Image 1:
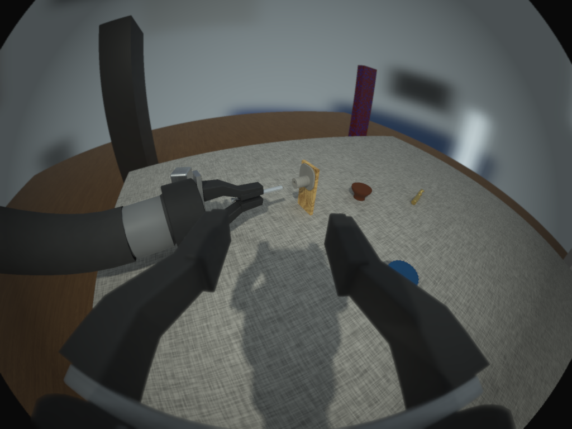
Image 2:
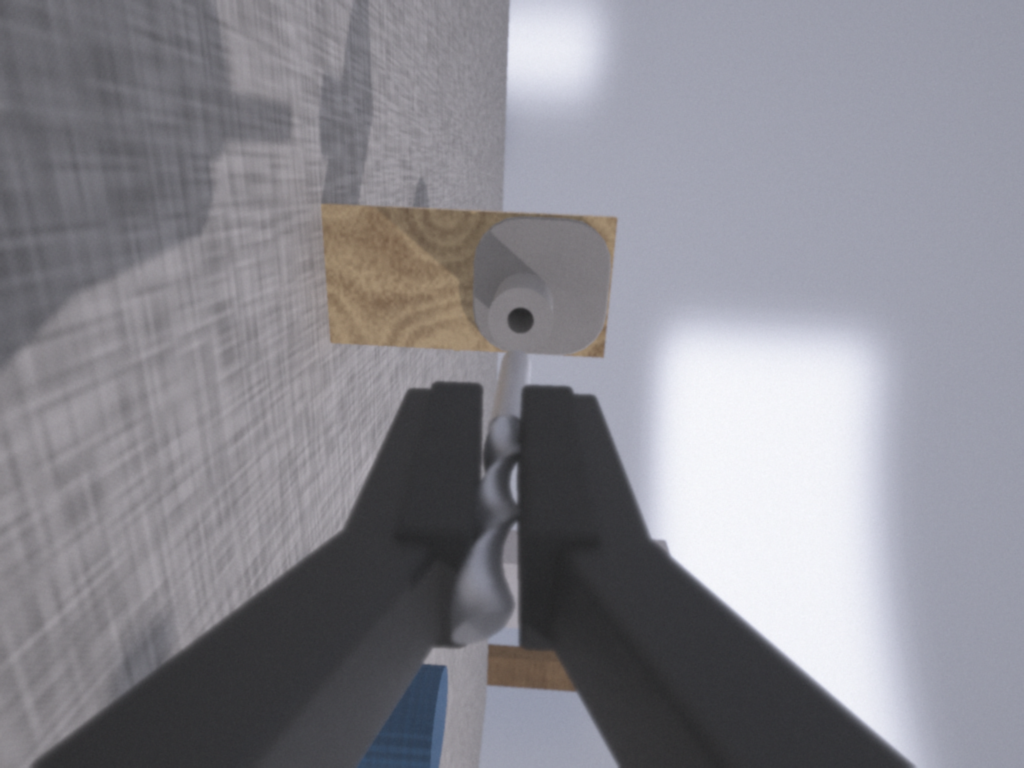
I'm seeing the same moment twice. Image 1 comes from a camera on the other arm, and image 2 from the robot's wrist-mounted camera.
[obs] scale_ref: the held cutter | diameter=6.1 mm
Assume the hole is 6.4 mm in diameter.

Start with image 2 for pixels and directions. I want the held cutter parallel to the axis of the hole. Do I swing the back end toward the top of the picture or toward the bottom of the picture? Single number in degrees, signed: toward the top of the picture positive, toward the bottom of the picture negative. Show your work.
Leading end at x=516, y=362
50 mm back along its center line: x=497, y=498
If it were straight, that would be at x=497, y=487
The difference has a component of 10.6 px toward the bottom of the picture
At about 7.05 px/mm, that's 10.6 / 7.05 = 1.5 mm
Its back end leans asin(1.5 / 50) = 2° that way, so its leading end points toward the top of the picture
So: 2
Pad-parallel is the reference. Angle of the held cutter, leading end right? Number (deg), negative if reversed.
3
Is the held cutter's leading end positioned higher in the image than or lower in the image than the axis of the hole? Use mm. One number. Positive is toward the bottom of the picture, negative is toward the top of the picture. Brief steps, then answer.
Leading end at x=516, y=362, hole at x=520, y=320
Gap along the axis ≈ 21.9 mm
Pushed straight in, it lands at x=520, y=334
Its miss has a component of 14.0 px toward the bottom of the picture
Scale that way ≈ 4.09 px/mm
Offset = 14.0 / 4.09 = 3.4 mm
So: 3.4
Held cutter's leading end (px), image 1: x=281, y=187
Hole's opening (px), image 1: x=294, y=183
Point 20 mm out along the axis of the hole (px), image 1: x=281, y=186
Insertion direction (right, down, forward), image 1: [0.89, -0.25, 0.39]
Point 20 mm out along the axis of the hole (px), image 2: x=516, y=344
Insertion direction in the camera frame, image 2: [0.05, -0.34, 0.94]
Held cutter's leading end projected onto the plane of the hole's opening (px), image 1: x=295, y=184
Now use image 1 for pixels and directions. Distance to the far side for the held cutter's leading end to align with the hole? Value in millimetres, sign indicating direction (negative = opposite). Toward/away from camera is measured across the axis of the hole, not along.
2.9
